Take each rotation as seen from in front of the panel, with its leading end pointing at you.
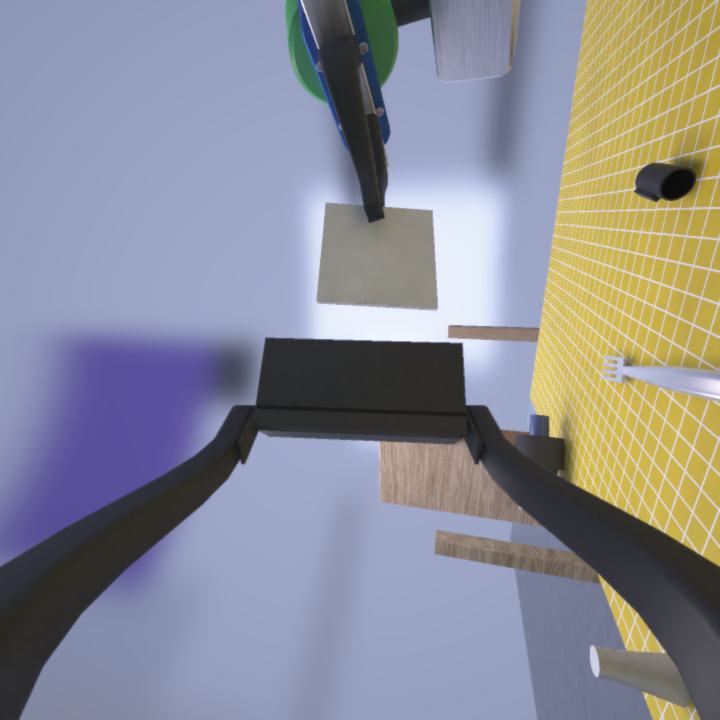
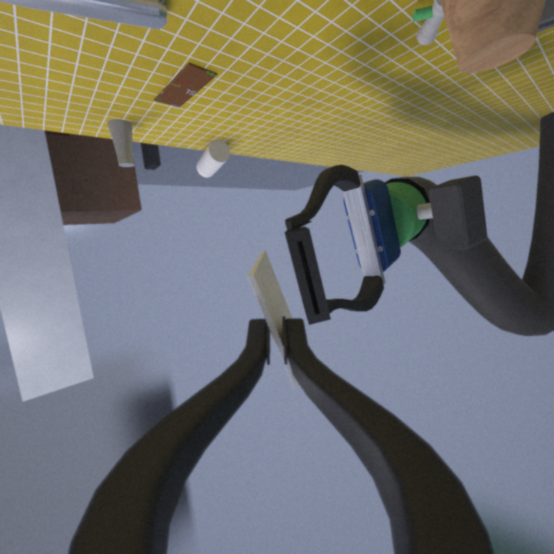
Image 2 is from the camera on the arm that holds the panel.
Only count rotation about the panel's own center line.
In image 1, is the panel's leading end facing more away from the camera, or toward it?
toward
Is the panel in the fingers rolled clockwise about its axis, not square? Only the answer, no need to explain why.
yes
